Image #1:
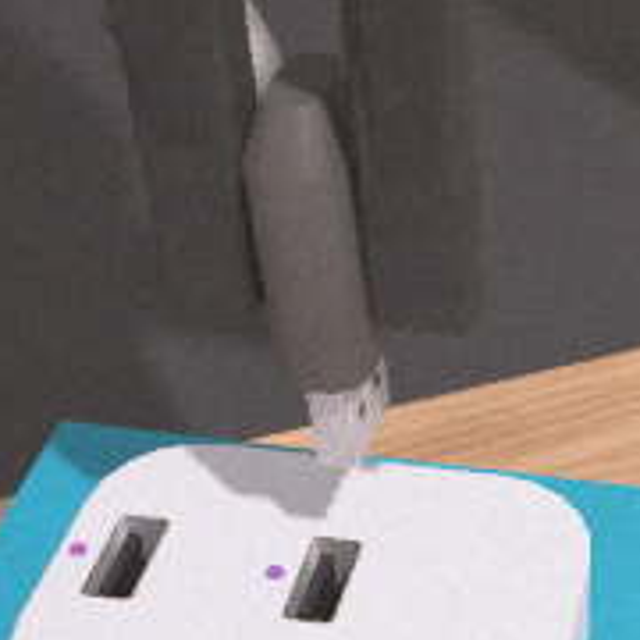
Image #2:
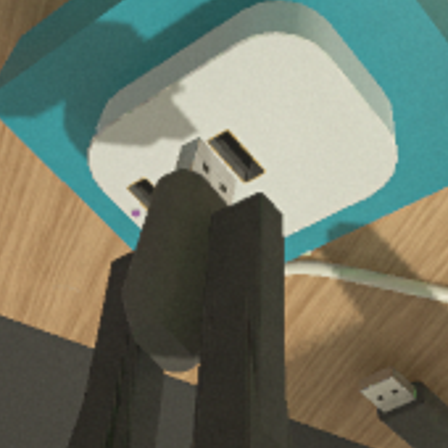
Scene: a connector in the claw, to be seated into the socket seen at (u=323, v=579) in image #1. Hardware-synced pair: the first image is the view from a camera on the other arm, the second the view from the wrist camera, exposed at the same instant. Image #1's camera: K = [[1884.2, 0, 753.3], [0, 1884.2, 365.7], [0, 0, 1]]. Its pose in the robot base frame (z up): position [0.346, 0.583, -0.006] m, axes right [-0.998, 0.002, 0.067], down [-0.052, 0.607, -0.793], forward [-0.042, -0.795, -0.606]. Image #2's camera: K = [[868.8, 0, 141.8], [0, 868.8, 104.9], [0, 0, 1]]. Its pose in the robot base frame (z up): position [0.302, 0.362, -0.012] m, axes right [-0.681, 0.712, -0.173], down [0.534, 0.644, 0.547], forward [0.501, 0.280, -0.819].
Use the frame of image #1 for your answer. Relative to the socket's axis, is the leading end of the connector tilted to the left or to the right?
right

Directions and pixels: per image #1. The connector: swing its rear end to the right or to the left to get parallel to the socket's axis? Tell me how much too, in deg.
right, 3°

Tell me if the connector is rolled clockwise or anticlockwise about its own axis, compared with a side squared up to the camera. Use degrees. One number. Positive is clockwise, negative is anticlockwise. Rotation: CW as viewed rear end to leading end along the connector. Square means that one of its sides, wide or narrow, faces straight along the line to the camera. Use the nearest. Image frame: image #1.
23

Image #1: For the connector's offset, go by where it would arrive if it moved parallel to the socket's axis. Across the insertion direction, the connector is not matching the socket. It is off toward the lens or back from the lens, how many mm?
Back from the lens, 8 mm.

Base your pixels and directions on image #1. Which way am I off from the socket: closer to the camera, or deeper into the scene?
Deeper into the scene.

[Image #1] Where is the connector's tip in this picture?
(355, 433)

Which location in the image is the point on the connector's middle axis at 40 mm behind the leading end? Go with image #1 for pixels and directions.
(308, 114)

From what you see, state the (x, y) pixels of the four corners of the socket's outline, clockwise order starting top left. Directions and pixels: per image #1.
(315, 538), (361, 543), (330, 622), (283, 617)

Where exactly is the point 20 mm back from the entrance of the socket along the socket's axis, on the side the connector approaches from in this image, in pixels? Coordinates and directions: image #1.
(309, 440)

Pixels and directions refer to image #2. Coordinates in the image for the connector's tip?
(209, 163)

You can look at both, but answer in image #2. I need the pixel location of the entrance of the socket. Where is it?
(236, 156)

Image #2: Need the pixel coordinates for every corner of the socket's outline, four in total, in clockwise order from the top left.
(207, 141), (227, 129), (265, 172), (245, 182)

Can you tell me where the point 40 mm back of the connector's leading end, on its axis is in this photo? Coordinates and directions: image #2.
(169, 329)

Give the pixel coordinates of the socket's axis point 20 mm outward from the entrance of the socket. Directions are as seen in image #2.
(227, 221)

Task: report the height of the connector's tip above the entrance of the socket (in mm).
14 mm

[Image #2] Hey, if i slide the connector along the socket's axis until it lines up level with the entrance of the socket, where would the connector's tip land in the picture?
(216, 121)

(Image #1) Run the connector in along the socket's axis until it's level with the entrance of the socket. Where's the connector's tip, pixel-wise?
(362, 526)

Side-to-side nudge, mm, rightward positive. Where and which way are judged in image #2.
5 mm

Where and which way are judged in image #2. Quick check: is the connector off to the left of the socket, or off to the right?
It's off to the left.

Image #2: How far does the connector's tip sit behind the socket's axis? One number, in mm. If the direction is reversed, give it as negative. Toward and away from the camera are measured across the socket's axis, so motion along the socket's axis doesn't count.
-8

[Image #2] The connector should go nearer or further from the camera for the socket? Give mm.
Further, 8 mm.
